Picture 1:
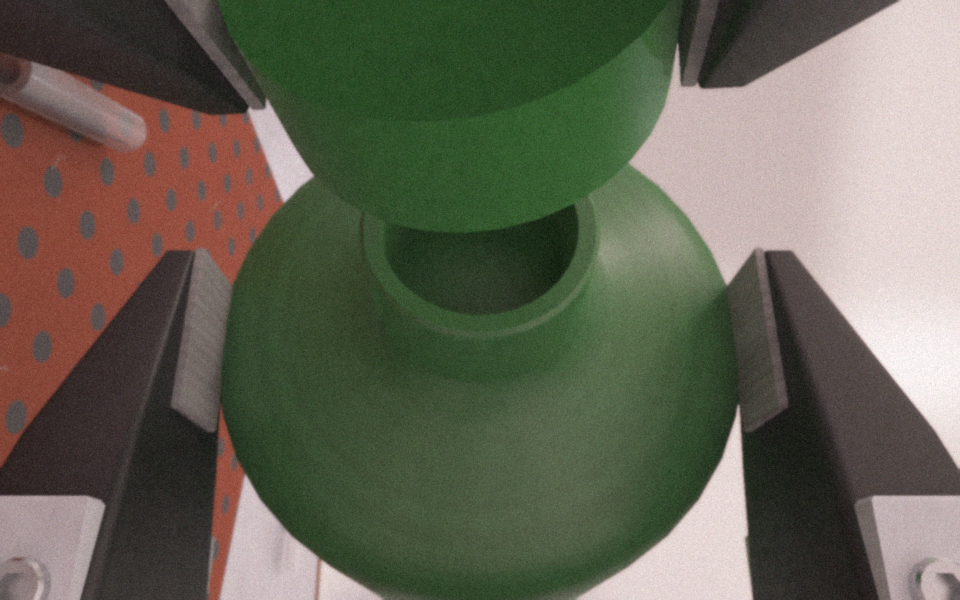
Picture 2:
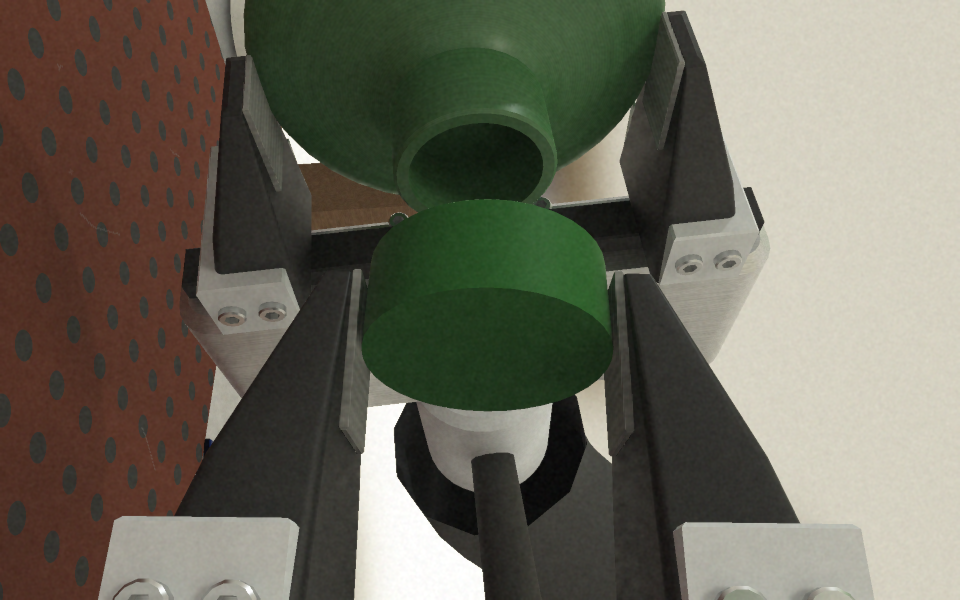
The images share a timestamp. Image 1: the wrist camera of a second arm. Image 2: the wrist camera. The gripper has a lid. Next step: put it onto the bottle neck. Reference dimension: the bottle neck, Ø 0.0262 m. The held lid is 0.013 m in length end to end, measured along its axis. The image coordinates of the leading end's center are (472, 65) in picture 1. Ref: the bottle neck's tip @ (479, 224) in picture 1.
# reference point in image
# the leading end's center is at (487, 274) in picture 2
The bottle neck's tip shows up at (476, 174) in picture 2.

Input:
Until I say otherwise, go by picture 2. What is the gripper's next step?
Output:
Tilt the lid's back end 7 degrees right, pivoting on its leading end. Move the lid 3 mm away from the camera. Then push it straight on.
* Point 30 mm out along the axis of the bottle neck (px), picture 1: (479, 8)
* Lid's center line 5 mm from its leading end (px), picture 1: (464, 20)
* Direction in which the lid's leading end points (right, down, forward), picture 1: [0.12, 0.42, 0.90]
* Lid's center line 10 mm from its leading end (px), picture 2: (487, 336)
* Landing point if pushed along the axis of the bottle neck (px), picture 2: (471, 163)
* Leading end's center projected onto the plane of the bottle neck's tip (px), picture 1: (474, 204)
